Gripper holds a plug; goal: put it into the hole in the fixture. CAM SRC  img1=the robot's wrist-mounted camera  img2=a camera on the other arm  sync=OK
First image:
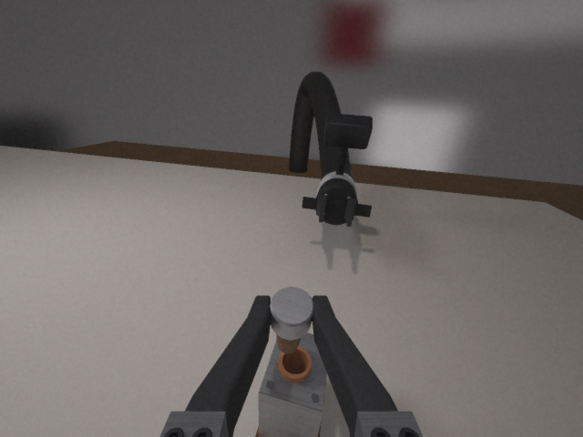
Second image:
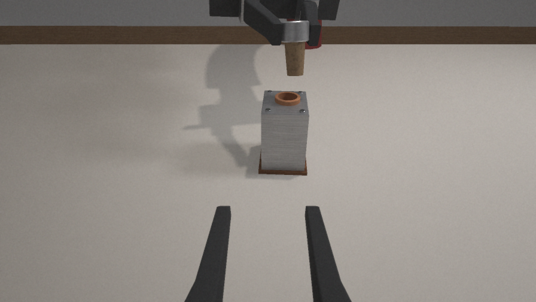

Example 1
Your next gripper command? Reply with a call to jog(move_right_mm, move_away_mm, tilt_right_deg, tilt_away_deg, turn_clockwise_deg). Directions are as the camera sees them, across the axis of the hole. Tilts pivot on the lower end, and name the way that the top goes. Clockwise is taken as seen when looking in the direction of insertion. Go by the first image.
jog(5.9, 0.8, -2, 12, 0)
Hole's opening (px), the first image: (295,361)
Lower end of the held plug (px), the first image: (287,342)
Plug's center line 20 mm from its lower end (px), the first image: (289,326)
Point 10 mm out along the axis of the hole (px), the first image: (296,351)
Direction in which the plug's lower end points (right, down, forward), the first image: [-0.07, 0.78, 0.62]
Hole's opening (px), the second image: (287,96)
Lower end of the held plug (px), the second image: (295,75)
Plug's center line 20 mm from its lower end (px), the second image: (294,50)
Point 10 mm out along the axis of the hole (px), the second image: (288,85)
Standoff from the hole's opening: 19.2 mm
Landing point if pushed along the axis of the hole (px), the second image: (294,95)
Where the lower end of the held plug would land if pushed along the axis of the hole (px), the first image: (286,361)
